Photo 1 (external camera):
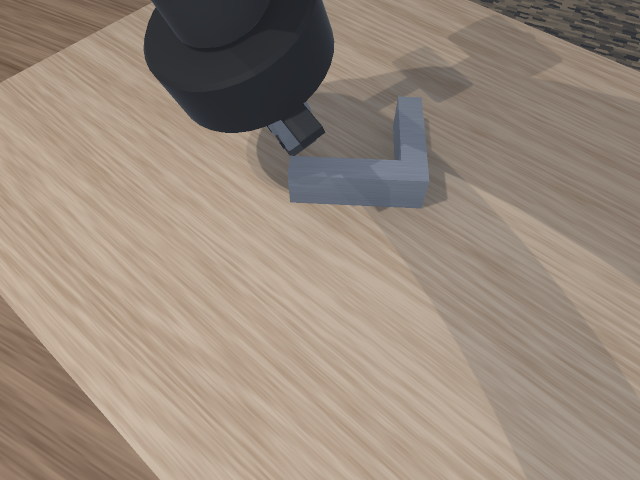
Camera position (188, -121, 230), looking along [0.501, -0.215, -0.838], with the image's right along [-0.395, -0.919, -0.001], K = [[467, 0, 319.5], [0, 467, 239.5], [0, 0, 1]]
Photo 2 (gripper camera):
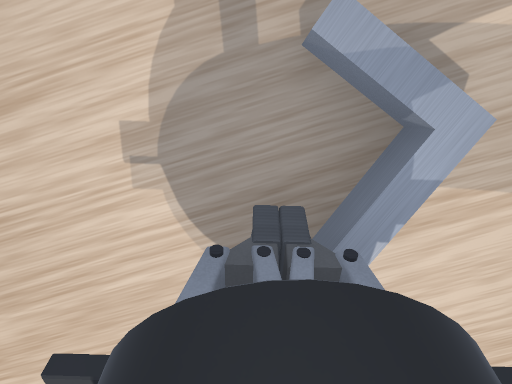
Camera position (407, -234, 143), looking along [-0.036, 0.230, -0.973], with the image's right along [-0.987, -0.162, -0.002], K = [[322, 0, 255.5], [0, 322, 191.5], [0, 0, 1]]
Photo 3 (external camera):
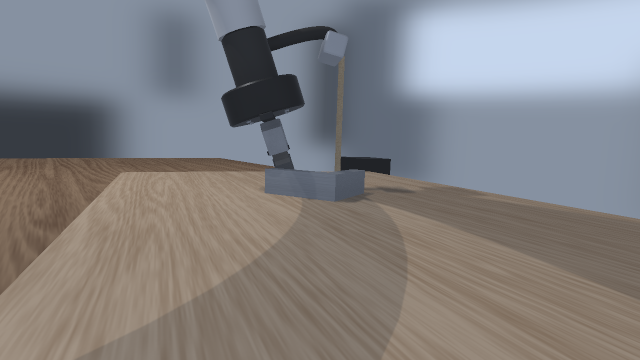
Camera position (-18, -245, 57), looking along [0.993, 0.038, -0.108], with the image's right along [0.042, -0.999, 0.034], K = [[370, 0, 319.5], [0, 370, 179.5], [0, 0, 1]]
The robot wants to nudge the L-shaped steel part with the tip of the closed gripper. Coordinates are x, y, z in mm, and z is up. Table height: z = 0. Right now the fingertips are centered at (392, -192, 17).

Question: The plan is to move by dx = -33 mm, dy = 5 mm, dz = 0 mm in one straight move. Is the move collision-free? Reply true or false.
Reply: false

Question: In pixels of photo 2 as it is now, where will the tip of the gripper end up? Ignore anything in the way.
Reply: (352, 248)

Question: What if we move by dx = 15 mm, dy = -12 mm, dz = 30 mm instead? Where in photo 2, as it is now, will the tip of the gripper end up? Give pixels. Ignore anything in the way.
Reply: (241, 213)

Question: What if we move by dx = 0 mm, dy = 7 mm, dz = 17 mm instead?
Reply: (277, 257)

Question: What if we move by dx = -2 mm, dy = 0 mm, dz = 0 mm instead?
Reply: (283, 225)

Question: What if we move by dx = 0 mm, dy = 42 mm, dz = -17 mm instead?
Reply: (260, 292)
